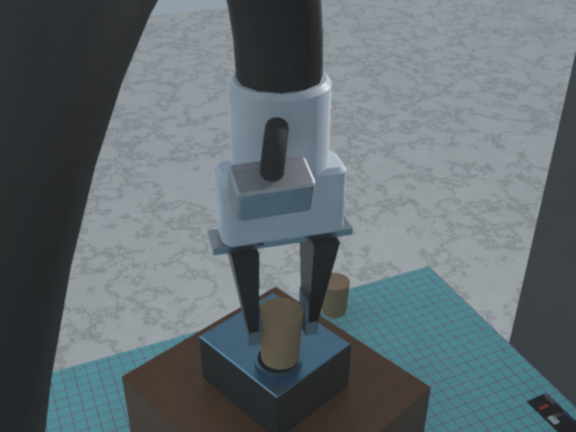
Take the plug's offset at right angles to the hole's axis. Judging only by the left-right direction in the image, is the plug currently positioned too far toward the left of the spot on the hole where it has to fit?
No
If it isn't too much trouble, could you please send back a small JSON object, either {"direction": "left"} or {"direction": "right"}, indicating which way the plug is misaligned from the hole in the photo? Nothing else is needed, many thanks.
{"direction": "right"}
